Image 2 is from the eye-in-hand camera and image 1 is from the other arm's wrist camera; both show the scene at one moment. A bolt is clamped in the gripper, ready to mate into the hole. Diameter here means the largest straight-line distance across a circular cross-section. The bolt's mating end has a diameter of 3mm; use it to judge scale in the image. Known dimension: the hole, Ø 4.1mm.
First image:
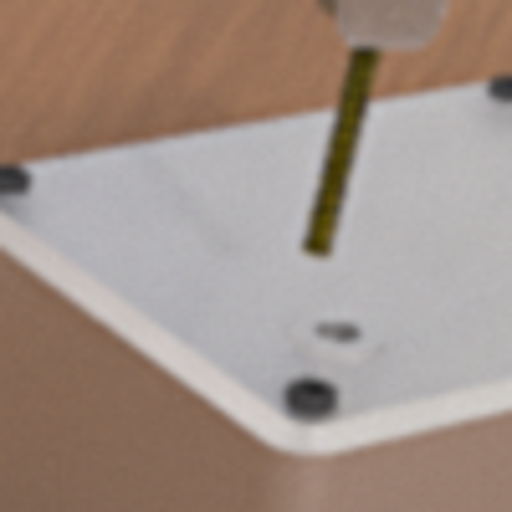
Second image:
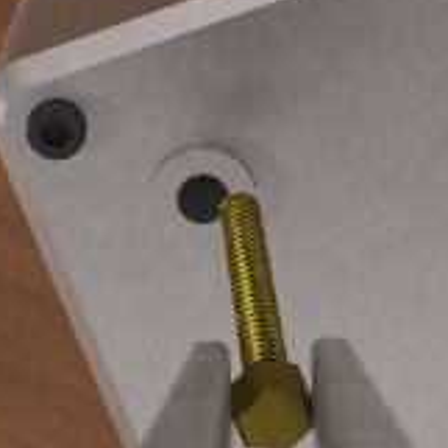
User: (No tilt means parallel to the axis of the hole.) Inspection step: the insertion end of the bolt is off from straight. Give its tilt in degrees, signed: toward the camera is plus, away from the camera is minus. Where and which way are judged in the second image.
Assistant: 10°
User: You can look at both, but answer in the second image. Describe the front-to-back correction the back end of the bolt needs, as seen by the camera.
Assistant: Leaning toward the camera
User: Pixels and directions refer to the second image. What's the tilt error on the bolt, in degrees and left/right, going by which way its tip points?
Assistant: 4° left
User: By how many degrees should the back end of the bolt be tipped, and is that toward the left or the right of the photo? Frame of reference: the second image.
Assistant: 4°, toward the left.
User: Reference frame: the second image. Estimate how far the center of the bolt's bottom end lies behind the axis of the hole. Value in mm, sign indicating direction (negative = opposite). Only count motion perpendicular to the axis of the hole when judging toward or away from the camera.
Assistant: -2.0
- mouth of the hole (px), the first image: (338, 331)
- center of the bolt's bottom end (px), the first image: (315, 253)
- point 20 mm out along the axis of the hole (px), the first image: (361, 121)
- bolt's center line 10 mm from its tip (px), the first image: (342, 146)
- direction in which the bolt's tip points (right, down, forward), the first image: [-0.24, 0.94, 0.25]
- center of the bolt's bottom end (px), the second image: (239, 208)
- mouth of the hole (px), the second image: (203, 199)
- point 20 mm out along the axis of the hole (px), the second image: (202, 318)
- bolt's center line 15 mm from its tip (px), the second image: (260, 333)
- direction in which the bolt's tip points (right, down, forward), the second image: [-0.06, -0.46, 0.89]
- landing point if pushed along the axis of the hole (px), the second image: (238, 174)
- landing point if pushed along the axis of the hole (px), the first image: (308, 319)
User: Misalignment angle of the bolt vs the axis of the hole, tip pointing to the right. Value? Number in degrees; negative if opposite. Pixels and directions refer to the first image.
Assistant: -8
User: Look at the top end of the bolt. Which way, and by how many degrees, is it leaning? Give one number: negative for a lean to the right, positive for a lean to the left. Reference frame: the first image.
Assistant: -8°
